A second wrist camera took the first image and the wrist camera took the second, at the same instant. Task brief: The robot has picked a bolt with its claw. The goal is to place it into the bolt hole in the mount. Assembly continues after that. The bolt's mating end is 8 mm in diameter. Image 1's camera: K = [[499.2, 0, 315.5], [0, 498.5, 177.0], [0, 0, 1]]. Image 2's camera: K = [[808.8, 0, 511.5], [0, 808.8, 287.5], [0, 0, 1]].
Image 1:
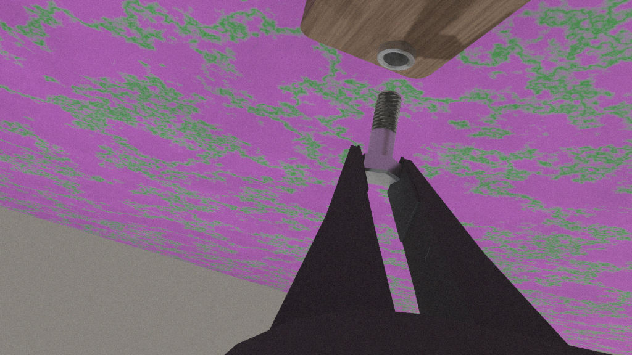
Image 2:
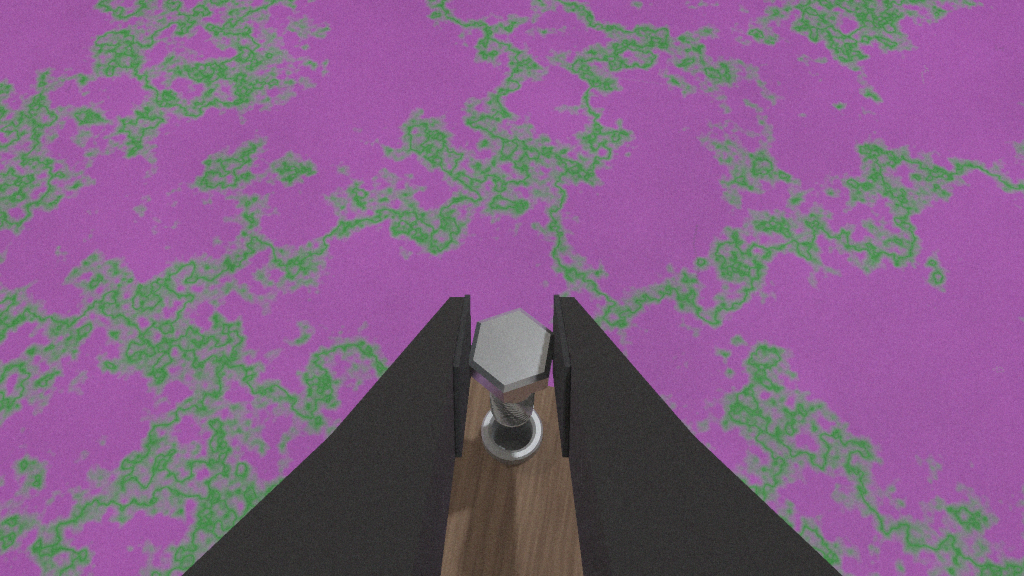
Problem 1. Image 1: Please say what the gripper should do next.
It's lined up and straight, so push it straight in.
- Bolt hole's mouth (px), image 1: [395, 60]
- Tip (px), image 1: [389, 96]
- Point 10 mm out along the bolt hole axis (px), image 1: [391, 87]
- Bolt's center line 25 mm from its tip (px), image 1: [377, 169]
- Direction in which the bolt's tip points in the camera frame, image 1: [0.19, -0.93, 0.31]
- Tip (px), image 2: [512, 407]
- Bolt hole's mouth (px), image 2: [512, 429]
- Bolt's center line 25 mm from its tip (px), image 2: [512, 354]
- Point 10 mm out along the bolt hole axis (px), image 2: [512, 413]
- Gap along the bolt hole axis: 13 mm
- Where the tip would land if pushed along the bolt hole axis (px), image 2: [512, 428]
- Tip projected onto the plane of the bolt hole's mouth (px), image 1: [395, 61]
